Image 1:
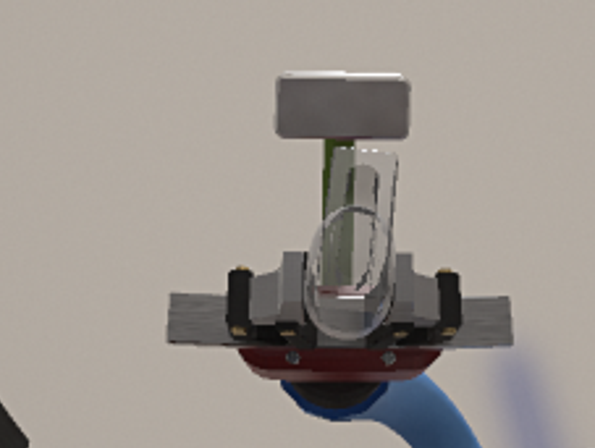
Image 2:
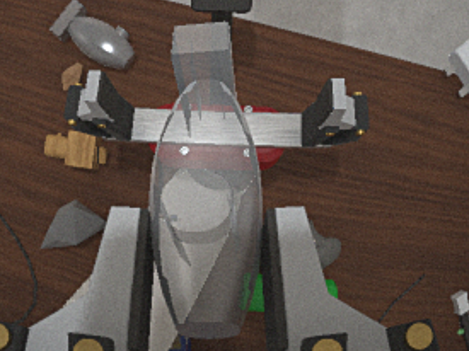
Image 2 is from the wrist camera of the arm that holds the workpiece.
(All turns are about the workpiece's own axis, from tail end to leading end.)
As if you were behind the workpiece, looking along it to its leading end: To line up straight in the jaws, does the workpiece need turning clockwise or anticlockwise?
Clockwise
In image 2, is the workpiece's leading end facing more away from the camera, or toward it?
Away
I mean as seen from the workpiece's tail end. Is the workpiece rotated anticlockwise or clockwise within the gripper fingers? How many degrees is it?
6° anticlockwise
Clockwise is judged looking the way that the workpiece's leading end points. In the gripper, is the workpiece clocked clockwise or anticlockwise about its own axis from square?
Anticlockwise
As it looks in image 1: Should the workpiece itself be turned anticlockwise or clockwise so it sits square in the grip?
Anticlockwise
